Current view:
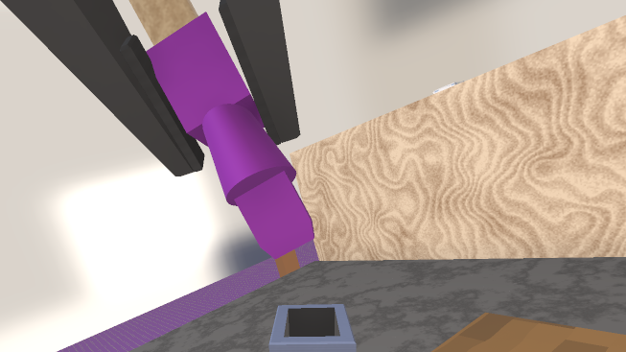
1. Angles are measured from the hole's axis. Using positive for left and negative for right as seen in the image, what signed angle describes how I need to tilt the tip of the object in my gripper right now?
27°

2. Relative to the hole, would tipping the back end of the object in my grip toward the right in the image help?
Yes

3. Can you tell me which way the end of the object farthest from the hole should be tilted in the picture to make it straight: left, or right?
Right

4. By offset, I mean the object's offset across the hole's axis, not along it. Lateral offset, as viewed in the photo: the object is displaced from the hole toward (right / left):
Left

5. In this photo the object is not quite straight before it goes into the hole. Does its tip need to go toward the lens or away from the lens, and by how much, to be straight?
Away from the lens, 7°
